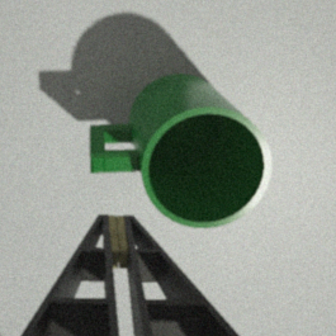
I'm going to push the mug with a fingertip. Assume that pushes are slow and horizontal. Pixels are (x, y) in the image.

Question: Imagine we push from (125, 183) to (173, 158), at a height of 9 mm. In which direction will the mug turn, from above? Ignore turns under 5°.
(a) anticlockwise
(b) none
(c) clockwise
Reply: a
